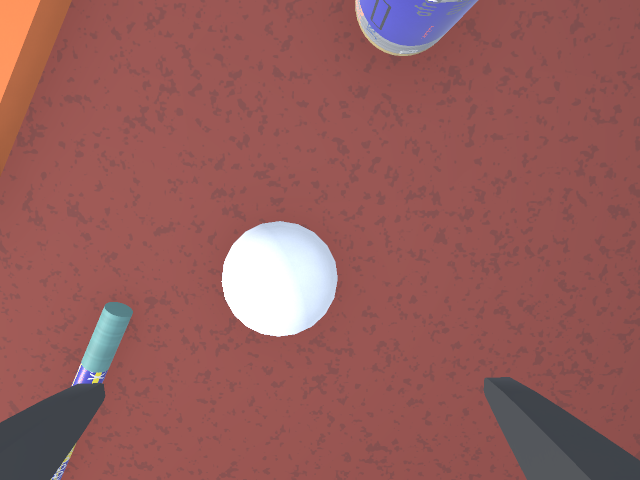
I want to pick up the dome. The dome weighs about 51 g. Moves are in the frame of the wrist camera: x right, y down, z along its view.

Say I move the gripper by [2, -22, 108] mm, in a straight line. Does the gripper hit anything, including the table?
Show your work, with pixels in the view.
Path of the gripper's tip: [292, 387] to [309, 271]
Height above the table: 144 mm to 33 mm
Nothing is in the way.
Answer: No

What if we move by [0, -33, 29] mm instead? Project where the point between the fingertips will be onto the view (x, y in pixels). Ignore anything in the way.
[298, 254]

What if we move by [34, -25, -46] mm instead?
[499, 326]

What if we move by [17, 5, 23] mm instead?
[351, 377]

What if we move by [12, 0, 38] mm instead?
[334, 349]
